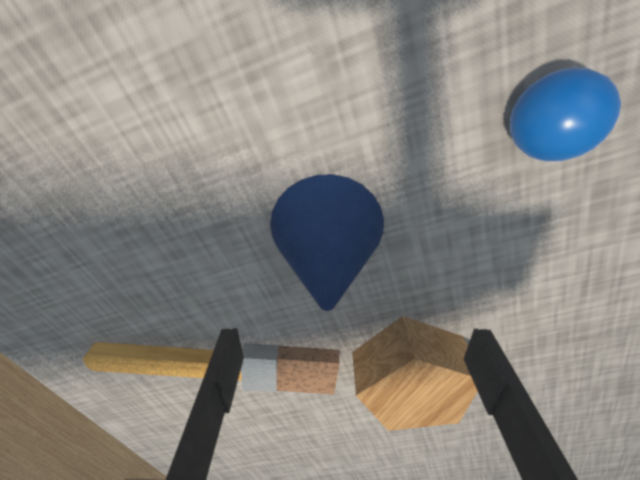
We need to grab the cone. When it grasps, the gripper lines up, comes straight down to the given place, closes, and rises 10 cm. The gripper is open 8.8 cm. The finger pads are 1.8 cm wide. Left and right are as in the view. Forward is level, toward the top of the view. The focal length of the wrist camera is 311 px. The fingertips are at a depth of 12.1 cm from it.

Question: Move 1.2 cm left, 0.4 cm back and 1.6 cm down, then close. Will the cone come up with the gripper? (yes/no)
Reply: no

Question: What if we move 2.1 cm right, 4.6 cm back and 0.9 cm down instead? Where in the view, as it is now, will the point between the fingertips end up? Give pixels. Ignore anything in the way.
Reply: (390, 391)

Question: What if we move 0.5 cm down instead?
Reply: (353, 333)

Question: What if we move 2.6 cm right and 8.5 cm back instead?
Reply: (392, 452)

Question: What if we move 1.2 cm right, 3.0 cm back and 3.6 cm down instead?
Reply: (368, 328)
